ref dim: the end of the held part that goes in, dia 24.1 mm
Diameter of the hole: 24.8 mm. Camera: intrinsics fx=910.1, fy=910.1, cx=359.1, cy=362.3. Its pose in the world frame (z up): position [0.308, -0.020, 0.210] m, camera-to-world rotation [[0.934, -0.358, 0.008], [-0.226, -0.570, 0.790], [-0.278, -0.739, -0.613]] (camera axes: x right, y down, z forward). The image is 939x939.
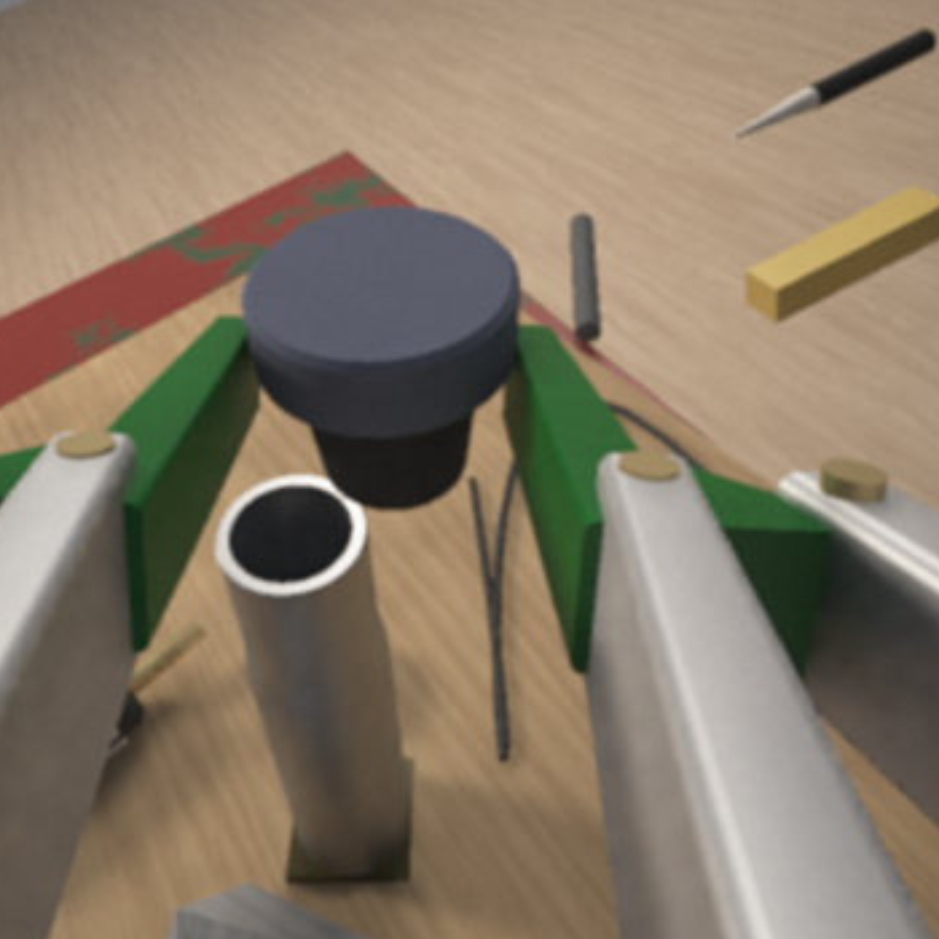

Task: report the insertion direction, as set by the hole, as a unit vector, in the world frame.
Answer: [-0.18, 0.06, -0.98]
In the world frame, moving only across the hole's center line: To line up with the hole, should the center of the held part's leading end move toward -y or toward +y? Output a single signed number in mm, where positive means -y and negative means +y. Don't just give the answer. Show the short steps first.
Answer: Move to the right ≈ -19.0 mm, along [0.98, -0.09, -0.19]
Move away from the viewer ≈ 27.0 mm, along [0.10, 0.99, 0.04]
y: -19.0 × -0.09 + 27.0 × 0.99 = 28.4 mm
Final answer: -28.4
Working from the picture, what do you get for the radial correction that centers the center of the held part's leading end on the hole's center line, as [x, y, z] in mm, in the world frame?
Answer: [-15.9, 28.5, 4.7]
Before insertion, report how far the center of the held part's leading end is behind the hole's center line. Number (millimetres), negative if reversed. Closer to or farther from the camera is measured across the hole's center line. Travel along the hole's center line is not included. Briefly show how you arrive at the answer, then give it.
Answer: Leading end at (395, 455), hole at (290, 531)
Gap along the axis ≈ 44.7 mm
Pushed straight in, it lands at (411, 632)
Its miss has a component of 120.2 px toward the viewer
Scale that way ≈ 4.46 px/mm
Offset = 120.2 / 4.46 = 27.0 mm
Final answer: -27.0
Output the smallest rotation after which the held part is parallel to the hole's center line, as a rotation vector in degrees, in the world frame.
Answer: [0, 0, 0]
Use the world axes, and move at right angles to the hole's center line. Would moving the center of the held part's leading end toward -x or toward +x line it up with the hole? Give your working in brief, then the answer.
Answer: Move to the right ≈ -19.0 mm, along [0.98, -0.09, -0.19]
Move away from the viewer ≈ 27.0 mm, along [0.10, 0.99, 0.04]
x: -19.0 × 0.98 + 27.0 × 0.1 = -15.9 mm
Final answer: -x
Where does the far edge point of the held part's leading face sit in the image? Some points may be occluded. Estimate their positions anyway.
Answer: (383, 407)
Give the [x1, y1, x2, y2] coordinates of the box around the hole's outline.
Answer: [228, 484, 353, 583]
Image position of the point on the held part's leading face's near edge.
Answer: (408, 509)
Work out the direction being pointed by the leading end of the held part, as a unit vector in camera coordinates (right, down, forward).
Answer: [0.09, 0.76, 0.65]
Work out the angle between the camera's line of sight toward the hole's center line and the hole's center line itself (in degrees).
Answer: 40°
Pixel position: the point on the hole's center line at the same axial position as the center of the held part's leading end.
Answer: (252, 357)
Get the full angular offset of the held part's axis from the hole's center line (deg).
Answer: 0°
